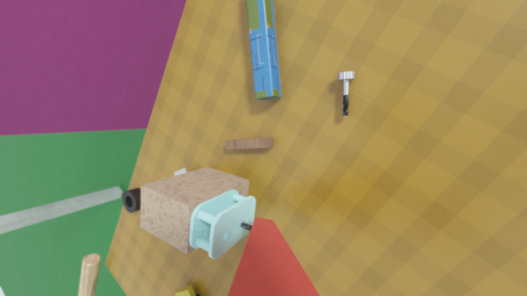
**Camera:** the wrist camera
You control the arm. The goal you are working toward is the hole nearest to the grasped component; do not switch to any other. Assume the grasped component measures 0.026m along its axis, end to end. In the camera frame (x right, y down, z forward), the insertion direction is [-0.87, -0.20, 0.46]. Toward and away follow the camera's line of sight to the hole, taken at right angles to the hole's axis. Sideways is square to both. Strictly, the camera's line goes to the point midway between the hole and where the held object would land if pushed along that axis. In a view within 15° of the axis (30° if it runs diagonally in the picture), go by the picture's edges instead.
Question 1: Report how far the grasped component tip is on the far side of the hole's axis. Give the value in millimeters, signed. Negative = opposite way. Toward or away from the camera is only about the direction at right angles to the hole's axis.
-0.3

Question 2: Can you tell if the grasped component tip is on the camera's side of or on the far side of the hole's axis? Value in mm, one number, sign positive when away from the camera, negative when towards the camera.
-0.3
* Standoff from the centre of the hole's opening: 0.3 mm
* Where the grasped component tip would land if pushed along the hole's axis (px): [241, 223]
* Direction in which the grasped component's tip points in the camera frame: [-0.85, -0.29, 0.43]

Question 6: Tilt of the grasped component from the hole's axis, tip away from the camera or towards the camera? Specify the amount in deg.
Hard to tell from this view: somewhere between 17° towards and 27° away. I'd look again from closer, or from another side.
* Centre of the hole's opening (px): [241, 224]
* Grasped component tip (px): [242, 223]

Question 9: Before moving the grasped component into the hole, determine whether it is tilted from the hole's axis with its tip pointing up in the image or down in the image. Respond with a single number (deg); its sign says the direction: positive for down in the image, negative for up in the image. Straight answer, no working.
-4
